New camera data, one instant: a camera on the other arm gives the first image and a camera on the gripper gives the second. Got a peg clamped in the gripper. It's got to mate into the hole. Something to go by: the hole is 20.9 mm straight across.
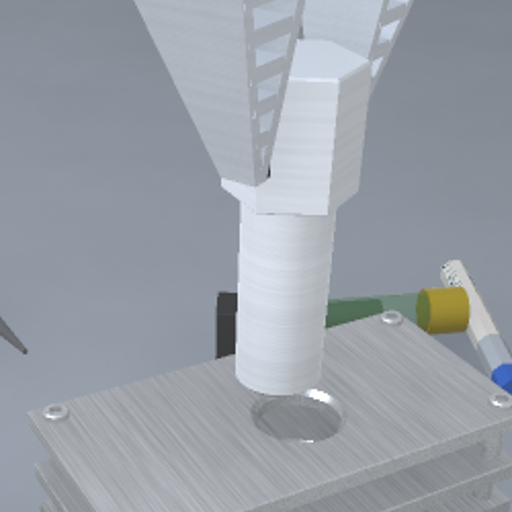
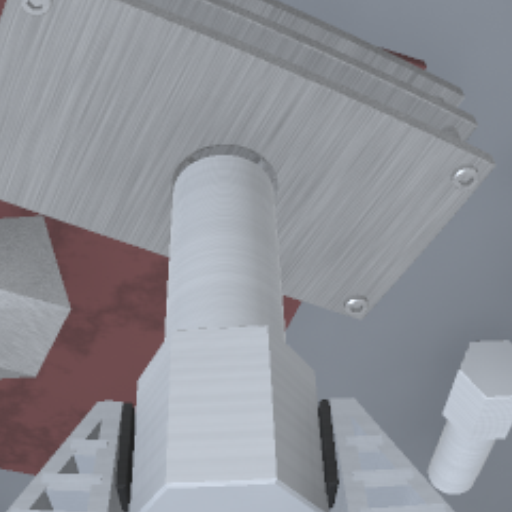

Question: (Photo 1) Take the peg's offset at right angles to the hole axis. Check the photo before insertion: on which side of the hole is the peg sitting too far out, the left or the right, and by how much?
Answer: The left, 5.7 mm
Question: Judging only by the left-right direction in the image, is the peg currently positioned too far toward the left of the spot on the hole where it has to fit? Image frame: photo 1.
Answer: Yes
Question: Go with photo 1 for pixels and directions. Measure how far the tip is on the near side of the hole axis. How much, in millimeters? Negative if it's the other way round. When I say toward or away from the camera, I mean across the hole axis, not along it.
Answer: -3.0
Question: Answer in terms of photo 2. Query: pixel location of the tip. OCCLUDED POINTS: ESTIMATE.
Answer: [223, 188]
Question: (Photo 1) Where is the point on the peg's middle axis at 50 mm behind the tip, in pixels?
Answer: [290, 178]
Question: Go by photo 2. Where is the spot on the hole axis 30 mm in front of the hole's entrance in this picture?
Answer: [226, 285]
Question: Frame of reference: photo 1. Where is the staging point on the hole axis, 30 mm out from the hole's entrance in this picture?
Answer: [305, 304]
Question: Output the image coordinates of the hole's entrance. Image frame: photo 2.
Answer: [224, 187]
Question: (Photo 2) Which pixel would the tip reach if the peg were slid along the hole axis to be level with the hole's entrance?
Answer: [223, 164]
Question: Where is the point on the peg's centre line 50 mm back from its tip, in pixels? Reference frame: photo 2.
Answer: [225, 387]
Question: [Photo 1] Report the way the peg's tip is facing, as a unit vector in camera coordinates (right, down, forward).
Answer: [-0.04, 0.77, 0.64]
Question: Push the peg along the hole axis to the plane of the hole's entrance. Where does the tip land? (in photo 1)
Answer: [276, 406]
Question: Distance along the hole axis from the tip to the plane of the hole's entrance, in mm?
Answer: 8.1 mm
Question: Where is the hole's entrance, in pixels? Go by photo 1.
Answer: [298, 414]
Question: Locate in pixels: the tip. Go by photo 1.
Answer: [277, 378]
